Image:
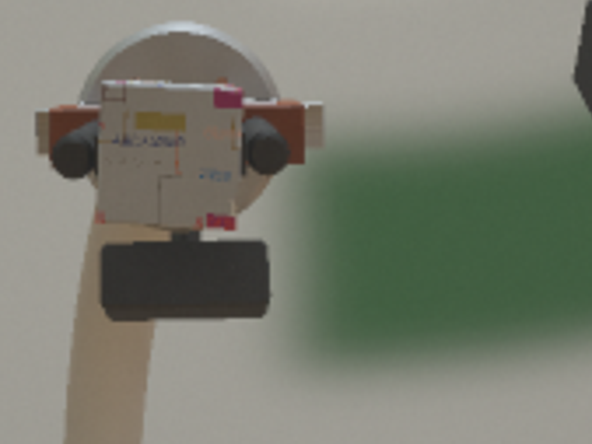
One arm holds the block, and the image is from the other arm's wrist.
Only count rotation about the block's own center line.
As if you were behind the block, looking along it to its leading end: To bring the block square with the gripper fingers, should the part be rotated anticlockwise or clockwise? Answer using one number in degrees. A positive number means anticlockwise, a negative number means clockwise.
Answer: -4
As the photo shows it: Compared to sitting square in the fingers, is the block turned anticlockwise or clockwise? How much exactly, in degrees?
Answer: clockwise, 4 deg
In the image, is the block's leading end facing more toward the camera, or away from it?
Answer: toward
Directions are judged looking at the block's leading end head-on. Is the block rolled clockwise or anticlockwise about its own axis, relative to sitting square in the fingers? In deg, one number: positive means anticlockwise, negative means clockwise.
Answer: -4
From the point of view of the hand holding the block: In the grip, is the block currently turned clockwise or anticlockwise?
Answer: anticlockwise
